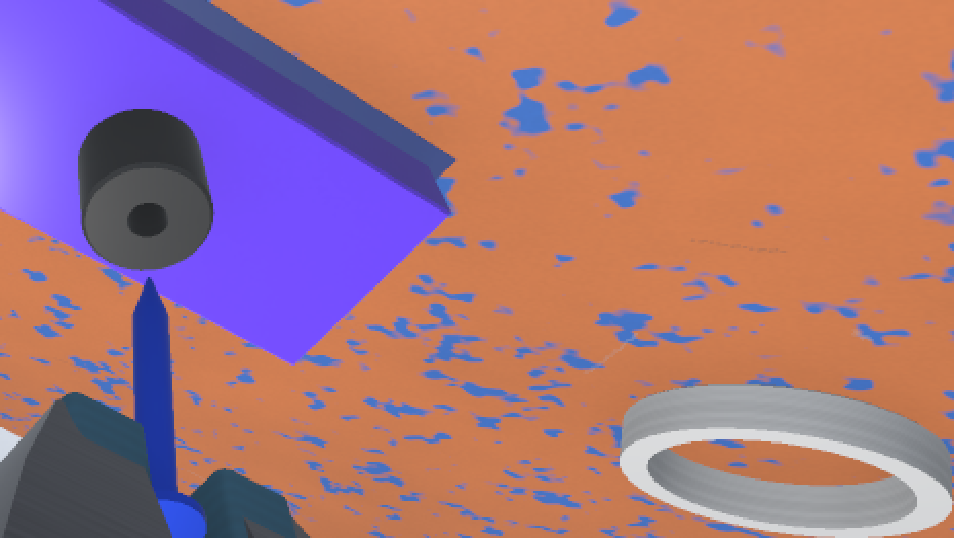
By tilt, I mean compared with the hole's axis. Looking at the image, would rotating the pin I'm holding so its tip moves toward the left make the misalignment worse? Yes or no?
No
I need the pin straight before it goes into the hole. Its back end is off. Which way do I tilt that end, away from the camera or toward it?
Toward the camera.
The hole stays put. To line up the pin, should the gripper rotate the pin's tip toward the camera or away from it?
Rotate the tip 5° away from the camera.
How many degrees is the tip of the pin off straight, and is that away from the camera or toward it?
5°, toward the camera
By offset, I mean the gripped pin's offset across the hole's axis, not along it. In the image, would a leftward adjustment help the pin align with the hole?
No
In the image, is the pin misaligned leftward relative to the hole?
Yes
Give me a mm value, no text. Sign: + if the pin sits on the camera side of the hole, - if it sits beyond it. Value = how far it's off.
-4.1
